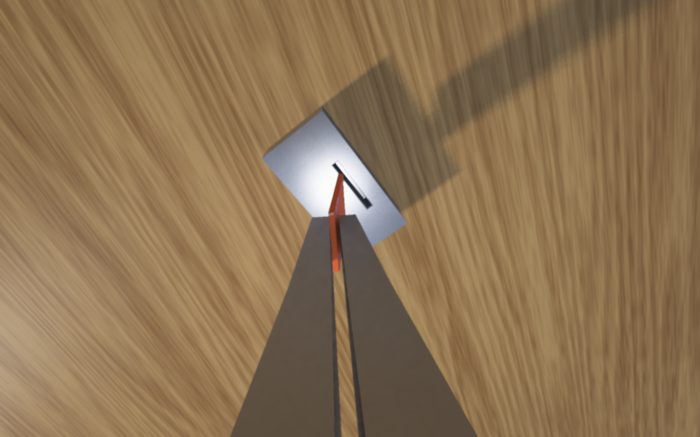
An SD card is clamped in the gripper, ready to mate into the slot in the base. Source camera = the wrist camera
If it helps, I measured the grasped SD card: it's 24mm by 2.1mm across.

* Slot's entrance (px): (352, 185)
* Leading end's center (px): (342, 200)
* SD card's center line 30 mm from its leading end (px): (334, 240)
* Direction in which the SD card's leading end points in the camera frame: [0.07, -0.50, 0.86]
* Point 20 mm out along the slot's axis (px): (356, 203)
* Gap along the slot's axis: 8 mm
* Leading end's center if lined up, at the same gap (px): (354, 192)
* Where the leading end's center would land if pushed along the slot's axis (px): (341, 194)
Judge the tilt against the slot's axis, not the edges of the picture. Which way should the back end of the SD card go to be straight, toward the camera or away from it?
Toward the camera, by 4°.
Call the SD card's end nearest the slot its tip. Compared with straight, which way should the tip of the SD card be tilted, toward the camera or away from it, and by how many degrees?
Away from the camera, 4°
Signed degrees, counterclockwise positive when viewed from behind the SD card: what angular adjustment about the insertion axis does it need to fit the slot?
+34
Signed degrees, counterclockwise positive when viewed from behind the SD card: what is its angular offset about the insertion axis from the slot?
-34
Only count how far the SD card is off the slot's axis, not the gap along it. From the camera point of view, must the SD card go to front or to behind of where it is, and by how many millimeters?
To front, 3 mm
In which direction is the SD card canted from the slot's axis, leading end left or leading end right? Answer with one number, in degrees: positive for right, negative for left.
+9
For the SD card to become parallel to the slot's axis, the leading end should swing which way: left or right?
Left
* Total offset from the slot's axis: 6 mm
